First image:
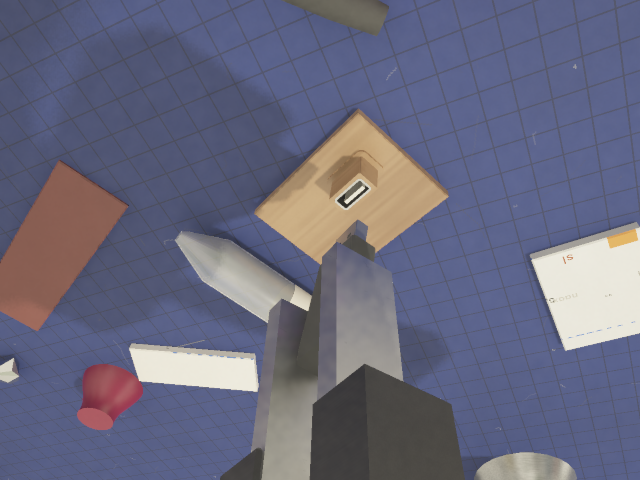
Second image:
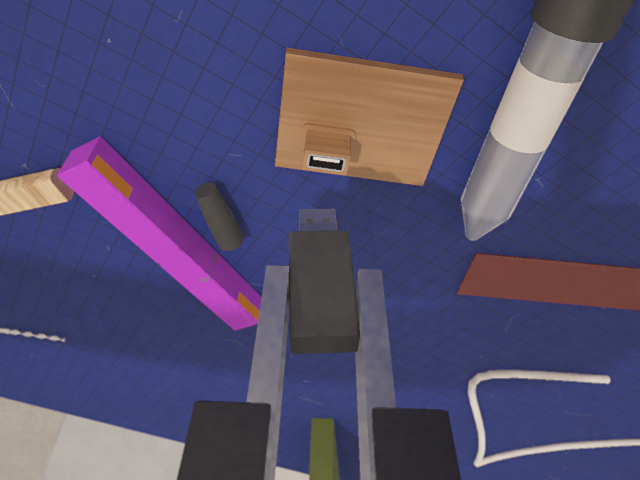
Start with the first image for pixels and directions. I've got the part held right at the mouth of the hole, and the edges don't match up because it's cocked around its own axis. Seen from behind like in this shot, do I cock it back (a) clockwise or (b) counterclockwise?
a
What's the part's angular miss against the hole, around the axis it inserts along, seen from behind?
6 degrees counterclockwise
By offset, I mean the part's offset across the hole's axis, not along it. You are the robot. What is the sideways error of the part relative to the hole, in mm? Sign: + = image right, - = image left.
+1 mm
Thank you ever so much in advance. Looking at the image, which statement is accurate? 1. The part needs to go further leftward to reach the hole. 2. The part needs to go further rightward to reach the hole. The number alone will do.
1
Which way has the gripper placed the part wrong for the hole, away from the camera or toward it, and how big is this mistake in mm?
Toward the camera, 2 mm.
